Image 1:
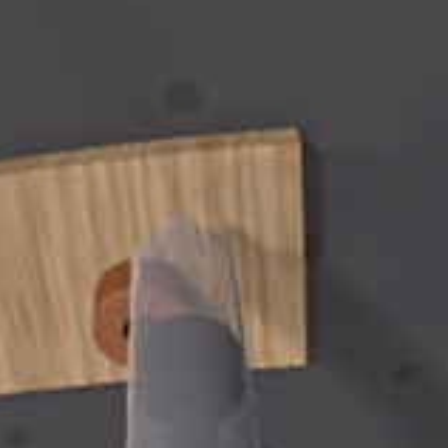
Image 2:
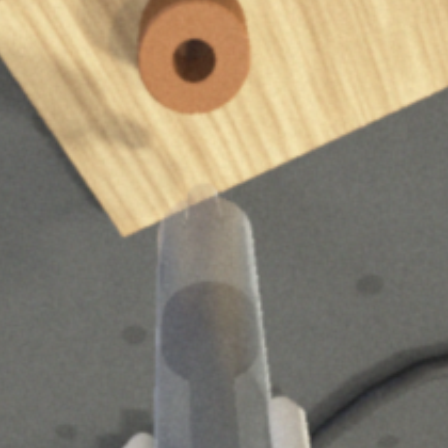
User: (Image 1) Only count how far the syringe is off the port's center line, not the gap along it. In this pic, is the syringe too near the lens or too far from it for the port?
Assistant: Too near
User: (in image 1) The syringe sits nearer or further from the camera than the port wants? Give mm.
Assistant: Nearer, 20.2 mm.
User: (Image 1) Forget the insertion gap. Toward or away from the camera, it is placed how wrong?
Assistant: Too much toward the camera
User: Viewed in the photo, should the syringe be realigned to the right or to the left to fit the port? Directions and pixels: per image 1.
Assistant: Left
